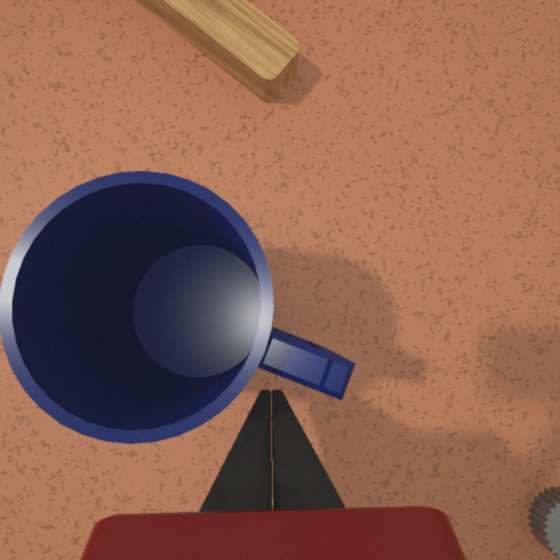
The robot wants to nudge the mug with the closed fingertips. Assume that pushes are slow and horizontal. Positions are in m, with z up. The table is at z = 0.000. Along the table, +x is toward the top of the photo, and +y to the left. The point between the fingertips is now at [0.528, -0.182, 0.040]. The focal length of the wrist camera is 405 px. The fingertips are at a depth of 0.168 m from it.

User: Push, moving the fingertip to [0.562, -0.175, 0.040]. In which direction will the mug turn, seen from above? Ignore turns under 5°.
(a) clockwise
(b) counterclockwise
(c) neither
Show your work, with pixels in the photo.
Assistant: The push goes from [271, 405] to [254, 322].
In the photo, it goes mostly up.
The center of mass is at [196, 313].
The push's line passes right of the center of mass.
Pushing up, right of the center of mass, turns it counterclockwise.
Answer: b
